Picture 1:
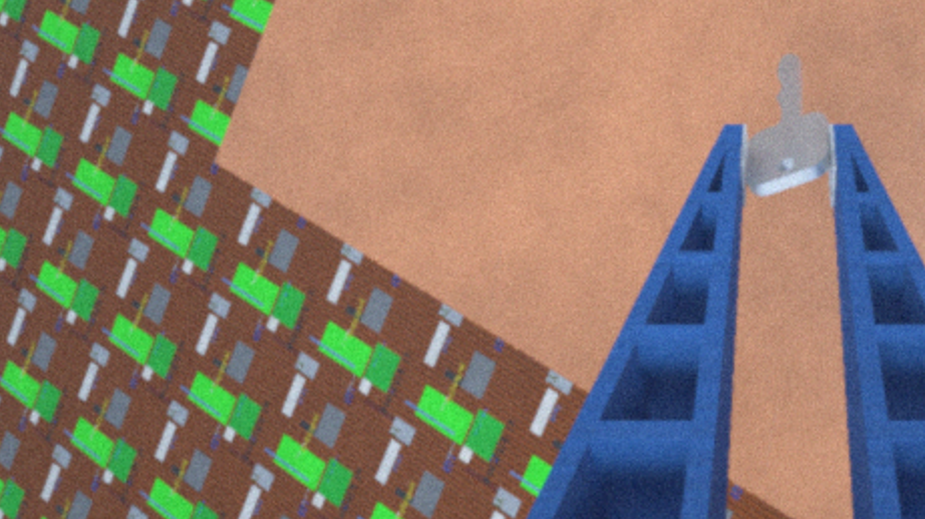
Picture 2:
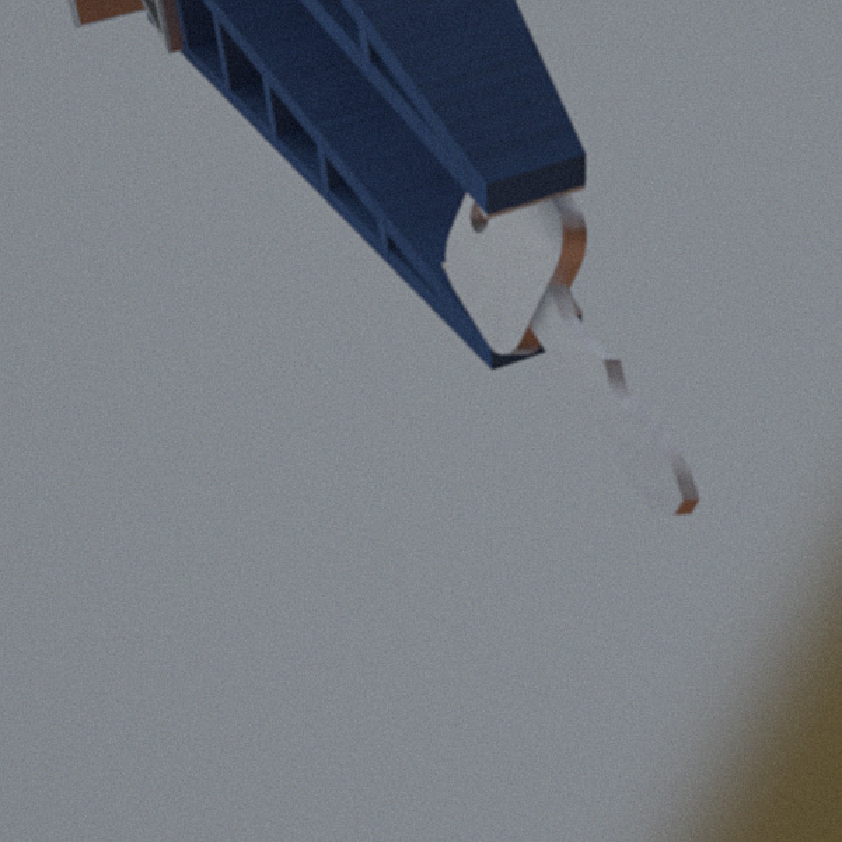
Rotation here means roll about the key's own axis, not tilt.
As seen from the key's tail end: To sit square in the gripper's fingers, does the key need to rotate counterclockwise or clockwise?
clockwise
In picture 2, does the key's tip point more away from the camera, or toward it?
toward
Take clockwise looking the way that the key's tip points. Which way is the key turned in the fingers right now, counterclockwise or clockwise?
counterclockwise
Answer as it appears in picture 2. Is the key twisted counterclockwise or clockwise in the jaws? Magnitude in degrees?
clockwise, 24.2 deg
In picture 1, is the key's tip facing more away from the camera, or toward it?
away
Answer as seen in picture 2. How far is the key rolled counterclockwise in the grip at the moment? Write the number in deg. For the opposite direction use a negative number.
-24.2
